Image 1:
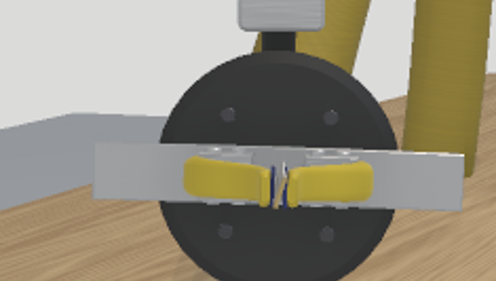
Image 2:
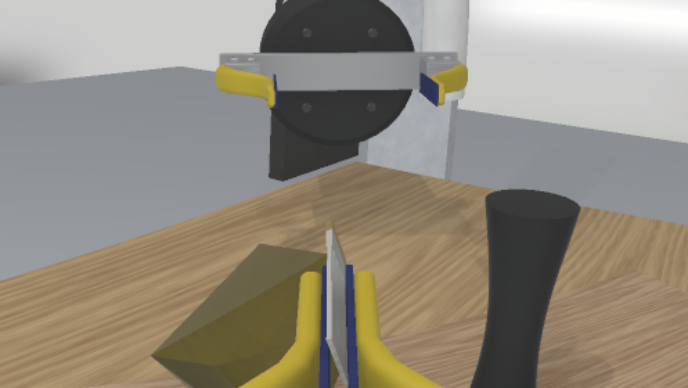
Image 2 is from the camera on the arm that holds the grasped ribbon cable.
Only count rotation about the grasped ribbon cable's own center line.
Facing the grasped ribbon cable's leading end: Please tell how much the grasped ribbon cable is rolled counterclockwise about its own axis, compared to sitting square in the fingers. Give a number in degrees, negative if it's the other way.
-16
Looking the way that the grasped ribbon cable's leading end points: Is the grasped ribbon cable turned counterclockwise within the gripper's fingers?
Yes
